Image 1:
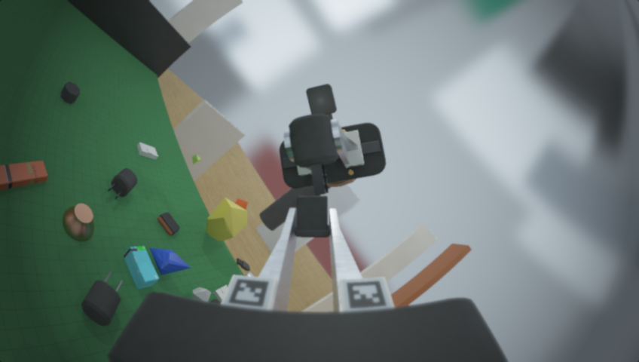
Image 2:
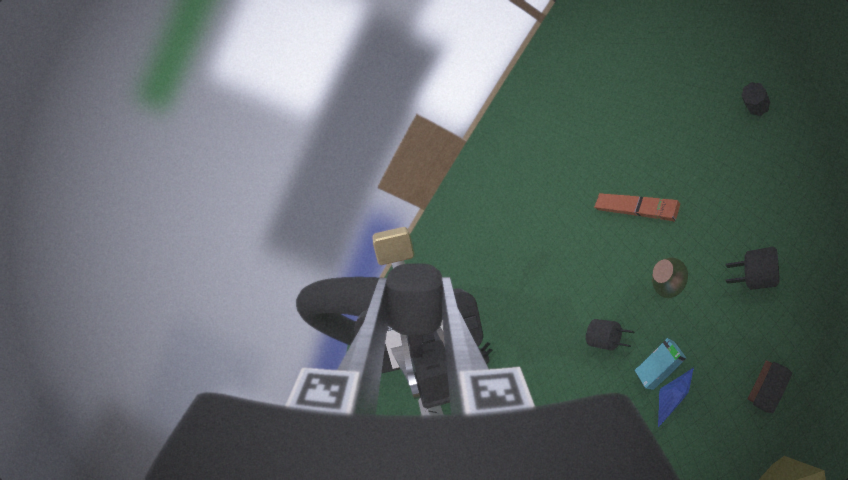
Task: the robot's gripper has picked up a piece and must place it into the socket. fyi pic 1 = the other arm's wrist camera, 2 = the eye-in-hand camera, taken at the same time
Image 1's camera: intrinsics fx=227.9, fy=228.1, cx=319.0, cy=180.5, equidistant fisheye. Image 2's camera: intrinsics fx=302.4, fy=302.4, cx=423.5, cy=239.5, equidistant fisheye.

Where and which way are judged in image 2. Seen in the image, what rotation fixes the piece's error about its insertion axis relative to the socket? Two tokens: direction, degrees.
anticlockwise 10
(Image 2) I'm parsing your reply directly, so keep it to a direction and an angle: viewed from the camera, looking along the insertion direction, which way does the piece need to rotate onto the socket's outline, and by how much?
counterclockwise 10°
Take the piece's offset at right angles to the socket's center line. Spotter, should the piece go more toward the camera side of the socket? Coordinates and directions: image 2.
Yes
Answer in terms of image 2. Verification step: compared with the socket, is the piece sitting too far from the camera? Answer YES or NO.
YES
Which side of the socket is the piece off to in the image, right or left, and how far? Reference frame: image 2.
Left, 6.1 mm
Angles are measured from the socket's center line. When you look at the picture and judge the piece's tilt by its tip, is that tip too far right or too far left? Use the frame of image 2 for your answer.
The tip is too far left.
